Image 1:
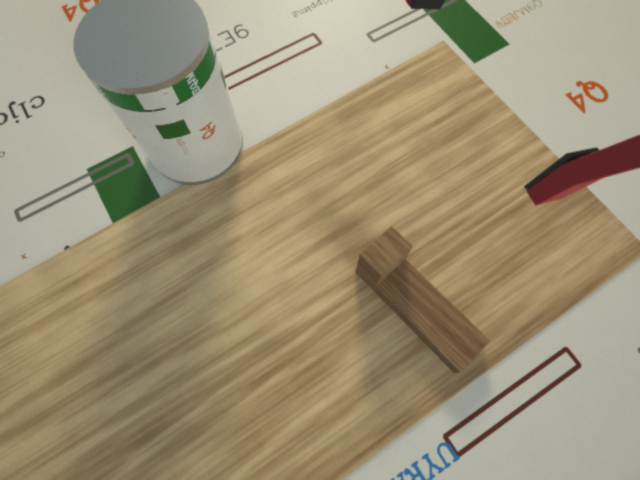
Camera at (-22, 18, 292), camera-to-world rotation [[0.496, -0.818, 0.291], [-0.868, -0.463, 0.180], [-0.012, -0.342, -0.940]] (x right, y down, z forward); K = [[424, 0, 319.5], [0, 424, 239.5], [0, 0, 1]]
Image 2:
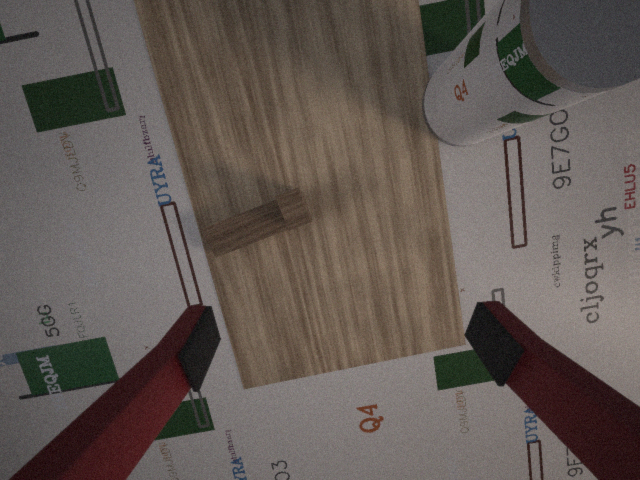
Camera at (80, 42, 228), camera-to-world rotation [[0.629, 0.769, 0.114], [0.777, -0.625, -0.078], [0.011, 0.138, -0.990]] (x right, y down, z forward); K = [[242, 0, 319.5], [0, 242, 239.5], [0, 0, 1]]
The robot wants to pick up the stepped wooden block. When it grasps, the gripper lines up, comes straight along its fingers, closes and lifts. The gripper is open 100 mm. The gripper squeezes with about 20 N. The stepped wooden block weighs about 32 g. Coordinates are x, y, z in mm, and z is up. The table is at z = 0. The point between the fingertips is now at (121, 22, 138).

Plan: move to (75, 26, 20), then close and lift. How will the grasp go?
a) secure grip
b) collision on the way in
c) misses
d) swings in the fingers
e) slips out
a

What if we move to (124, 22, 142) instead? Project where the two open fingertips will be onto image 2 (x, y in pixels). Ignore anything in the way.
(217, 333) and (481, 329)

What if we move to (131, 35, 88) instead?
(278, 281) and (444, 279)
